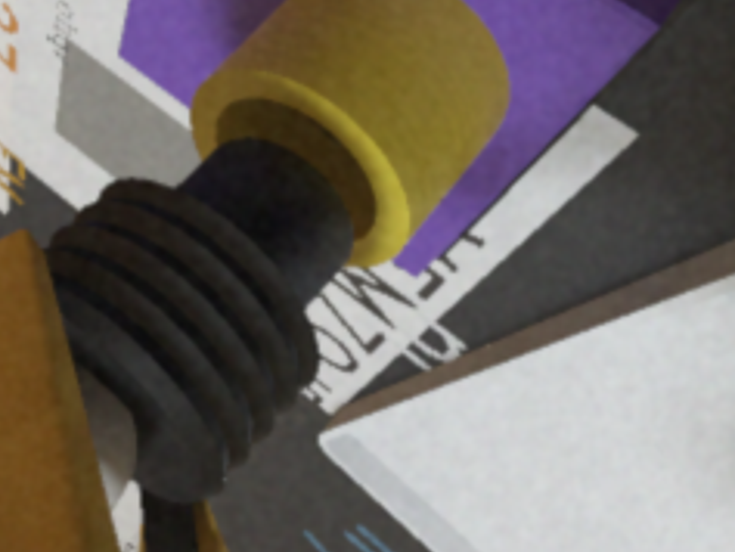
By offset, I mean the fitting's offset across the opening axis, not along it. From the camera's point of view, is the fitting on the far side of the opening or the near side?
The near side
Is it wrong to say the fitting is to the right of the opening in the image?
No
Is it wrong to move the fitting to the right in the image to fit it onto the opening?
Yes
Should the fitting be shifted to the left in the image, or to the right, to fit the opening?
It should be shifted to the left.
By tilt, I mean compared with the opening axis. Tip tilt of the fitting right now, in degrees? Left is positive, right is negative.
-2°
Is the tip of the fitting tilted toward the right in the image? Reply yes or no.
yes
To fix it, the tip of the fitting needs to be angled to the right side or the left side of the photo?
It needs to be angled to the left side.
